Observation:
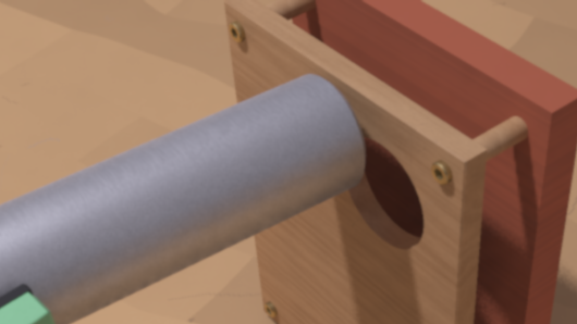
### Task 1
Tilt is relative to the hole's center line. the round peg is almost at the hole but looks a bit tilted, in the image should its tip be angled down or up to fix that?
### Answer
its tip should be angled up.
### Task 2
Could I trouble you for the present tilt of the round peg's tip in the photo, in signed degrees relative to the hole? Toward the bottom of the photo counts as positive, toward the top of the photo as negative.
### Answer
+3°
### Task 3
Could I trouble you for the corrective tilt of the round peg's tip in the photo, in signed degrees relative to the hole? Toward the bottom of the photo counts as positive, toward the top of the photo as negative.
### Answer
-3°
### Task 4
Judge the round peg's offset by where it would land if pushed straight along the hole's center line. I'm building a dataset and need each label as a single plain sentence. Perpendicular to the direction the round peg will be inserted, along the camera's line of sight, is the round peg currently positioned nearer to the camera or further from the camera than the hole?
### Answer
It is positioned nearer to the camera.
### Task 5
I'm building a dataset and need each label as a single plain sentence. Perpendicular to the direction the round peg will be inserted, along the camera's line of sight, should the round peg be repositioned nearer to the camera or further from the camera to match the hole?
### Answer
It should be repositioned further from the camera.
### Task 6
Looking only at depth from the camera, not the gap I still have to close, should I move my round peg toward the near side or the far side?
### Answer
Toward the far side.
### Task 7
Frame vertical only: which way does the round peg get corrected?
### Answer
Toward the bottom
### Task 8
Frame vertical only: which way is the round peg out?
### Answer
Toward the top
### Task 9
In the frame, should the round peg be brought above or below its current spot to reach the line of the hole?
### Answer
Below
